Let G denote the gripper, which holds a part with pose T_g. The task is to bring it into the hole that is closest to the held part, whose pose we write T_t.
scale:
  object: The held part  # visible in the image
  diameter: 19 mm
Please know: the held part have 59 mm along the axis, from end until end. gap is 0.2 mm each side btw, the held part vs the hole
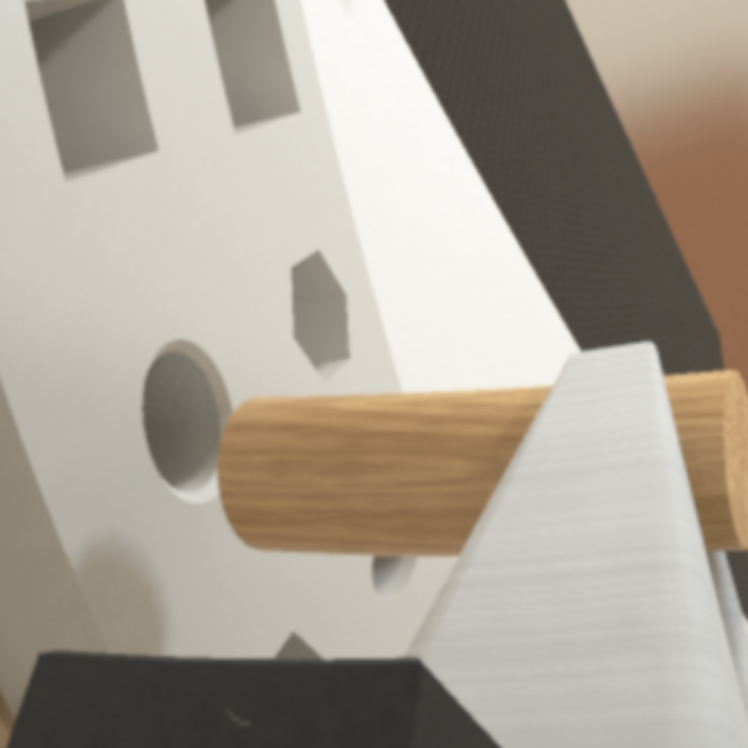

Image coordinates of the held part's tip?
(262, 474)
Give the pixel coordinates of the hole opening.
(191, 421)
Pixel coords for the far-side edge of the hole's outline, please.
(228, 419)
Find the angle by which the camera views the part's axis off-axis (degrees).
56 degrees
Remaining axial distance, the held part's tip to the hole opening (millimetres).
15 mm
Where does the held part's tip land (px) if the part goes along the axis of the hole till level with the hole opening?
(165, 481)
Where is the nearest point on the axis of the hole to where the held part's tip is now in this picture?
(285, 411)
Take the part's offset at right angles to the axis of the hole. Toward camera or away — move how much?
8 mm away from the camera.
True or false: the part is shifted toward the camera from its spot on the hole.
True
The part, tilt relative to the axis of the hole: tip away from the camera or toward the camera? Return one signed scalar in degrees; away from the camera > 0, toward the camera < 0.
4
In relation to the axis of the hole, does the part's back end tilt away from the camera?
no
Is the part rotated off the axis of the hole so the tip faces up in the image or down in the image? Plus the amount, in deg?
up, 5 degrees
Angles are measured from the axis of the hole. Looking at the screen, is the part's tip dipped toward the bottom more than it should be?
No
